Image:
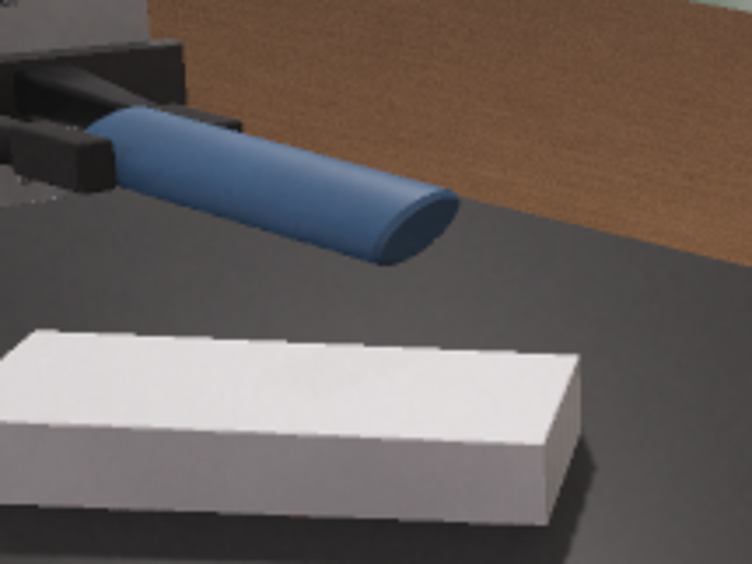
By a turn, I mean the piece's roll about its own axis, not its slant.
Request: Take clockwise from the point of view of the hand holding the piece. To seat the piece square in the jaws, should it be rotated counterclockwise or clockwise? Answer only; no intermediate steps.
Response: Counterclockwise
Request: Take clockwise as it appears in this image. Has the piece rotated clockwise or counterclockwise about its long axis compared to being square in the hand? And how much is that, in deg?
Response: Counterclockwise, 20°
